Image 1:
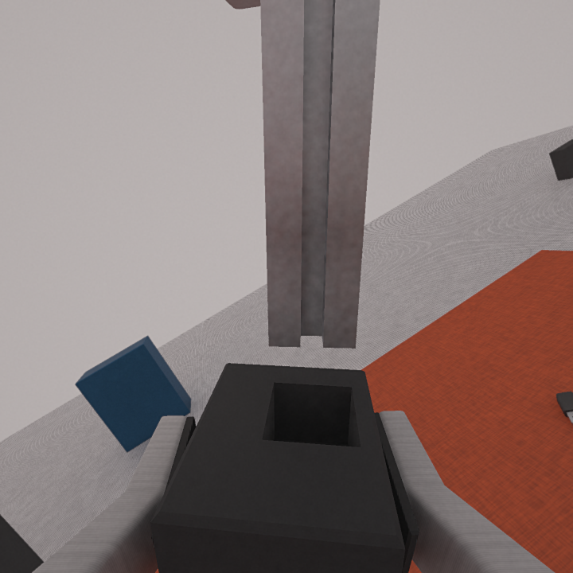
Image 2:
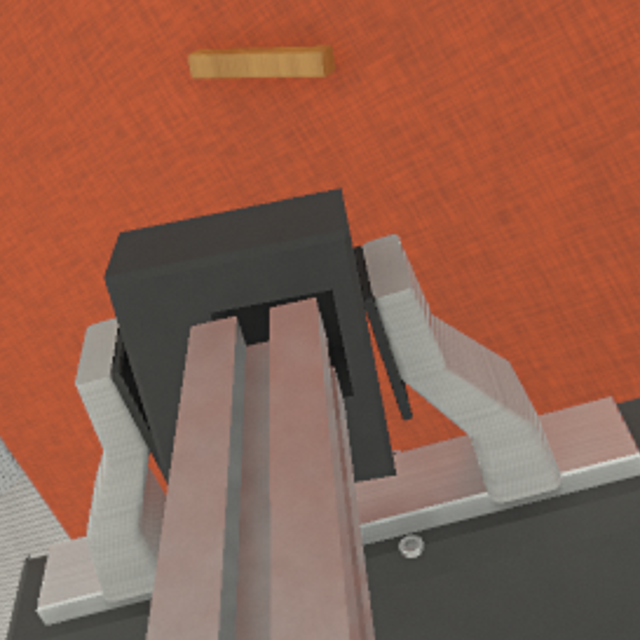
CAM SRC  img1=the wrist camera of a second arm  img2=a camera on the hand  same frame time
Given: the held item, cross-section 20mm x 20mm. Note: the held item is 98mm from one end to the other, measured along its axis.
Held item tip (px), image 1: x=310, y=327
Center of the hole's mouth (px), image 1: x=311, y=410
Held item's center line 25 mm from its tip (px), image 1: x=312, y=231
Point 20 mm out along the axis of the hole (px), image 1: x=313, y=339
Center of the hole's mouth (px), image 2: x=283, y=355
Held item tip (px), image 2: x=269, y=366
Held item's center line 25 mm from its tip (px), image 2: x=269, y=458
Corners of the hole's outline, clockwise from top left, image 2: x=210, y=313, x=332, y=289, x=353, y=395, x=237, y=416
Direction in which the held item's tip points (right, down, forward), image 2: [0.00, -0.44, 0.90]
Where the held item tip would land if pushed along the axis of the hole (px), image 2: x=268, y=314
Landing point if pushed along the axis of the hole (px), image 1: x=309, y=389

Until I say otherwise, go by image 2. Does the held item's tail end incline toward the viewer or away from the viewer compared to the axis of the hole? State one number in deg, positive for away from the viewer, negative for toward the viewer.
1

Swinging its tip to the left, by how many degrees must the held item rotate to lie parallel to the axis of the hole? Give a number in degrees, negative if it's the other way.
0

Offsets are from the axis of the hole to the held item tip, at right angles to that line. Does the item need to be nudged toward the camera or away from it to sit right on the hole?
Away from it

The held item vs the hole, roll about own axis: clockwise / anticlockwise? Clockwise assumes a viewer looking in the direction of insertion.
Anticlockwise

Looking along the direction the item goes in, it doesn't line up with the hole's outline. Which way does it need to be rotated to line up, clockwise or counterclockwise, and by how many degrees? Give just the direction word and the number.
clockwise 3
